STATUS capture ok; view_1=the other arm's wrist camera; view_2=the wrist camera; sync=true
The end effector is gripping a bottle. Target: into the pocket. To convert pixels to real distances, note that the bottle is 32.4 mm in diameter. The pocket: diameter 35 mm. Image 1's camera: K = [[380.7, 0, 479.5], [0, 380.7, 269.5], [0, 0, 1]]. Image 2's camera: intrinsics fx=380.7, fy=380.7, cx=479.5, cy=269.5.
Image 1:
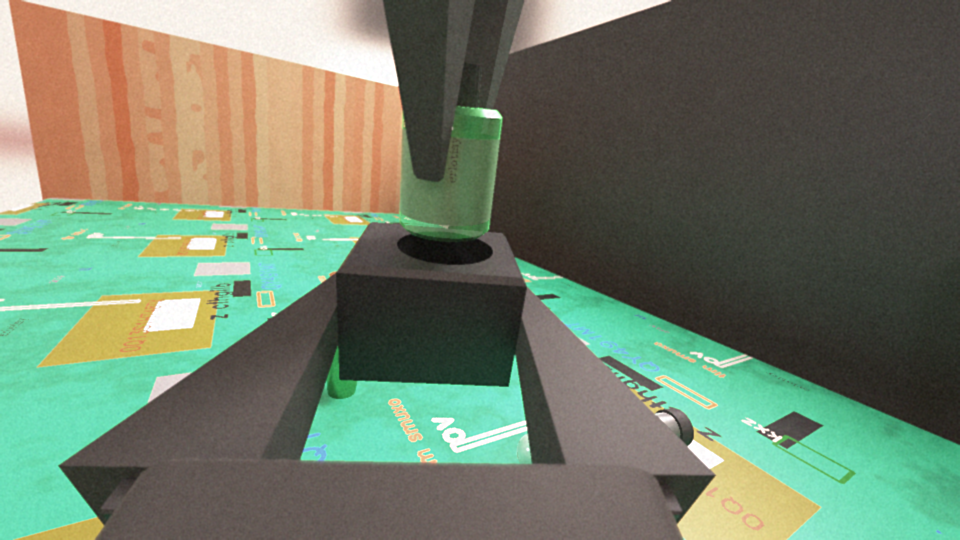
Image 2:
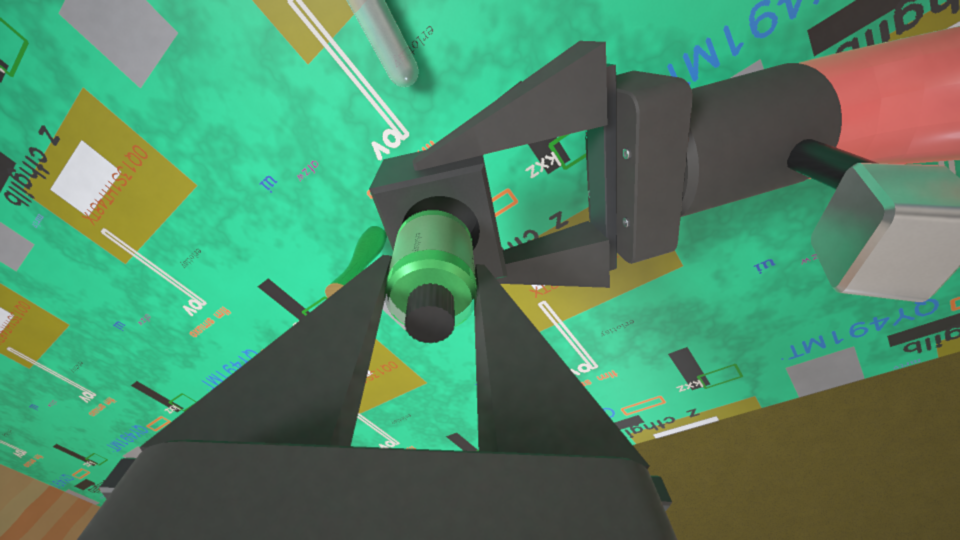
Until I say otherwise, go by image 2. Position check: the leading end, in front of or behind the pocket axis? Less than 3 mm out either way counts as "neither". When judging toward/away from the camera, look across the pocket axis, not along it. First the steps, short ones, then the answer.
Image 2: leading end at (434, 242), pocket at (440, 232)
Image 1: leading end at (444, 228), pocket at (445, 246)
Let g be the gap along the axis, d the offset away from image 2's camera, and s the offset to the right in image 2
s ≈ -2.4 mm
In image 2 it looks 4.4 mm out along the axis: 0.47 g + 0.88 d + 0.01 s = 4.4
In image 1 it looks 6.4 mm out along the axis: 0.94 g + 0.1 d - 0.32 s = 6.4
Solving: g = 5.8 mm, d = 1.9 mm
Final answer: neither
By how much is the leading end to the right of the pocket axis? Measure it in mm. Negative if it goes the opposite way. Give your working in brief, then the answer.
Leading end at (434, 242), pocket at (440, 232)
Gap along the axis ≈ 5.8 mm
Pushed straight in, it lands at (435, 235)
Its miss has a component of 5.5 px to the left
Scale that way ≈ 2.24 px/mm
Offset = 5.5 / 2.24 = 2.5 mm
Final answer: -2.5
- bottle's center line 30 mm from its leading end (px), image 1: (450, 143)
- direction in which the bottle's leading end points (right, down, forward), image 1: [-0.11, 0.91, 0.40]
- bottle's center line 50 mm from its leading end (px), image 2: (430, 317)
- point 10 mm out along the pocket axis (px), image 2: (440, 243)
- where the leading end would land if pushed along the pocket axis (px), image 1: (443, 243)
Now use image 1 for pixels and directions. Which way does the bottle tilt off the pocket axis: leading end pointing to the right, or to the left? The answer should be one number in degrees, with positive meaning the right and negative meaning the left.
+1
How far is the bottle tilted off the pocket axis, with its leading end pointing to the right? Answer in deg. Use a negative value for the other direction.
+1
